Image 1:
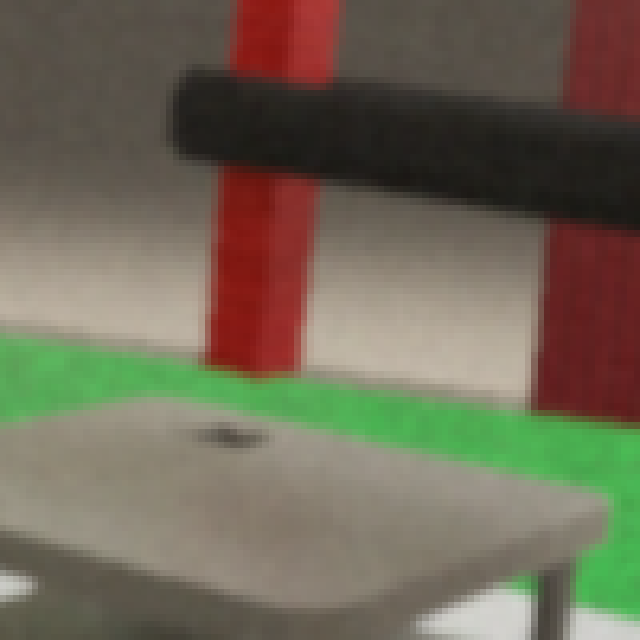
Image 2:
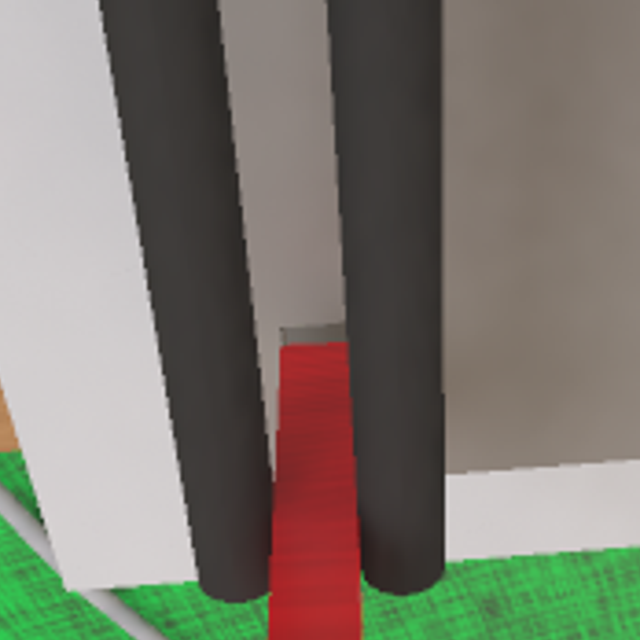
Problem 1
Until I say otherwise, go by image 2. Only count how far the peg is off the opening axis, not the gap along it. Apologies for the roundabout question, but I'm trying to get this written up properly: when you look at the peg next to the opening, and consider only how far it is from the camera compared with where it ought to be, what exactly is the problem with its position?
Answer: It's too close to the camera
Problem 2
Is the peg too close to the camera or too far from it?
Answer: Too close
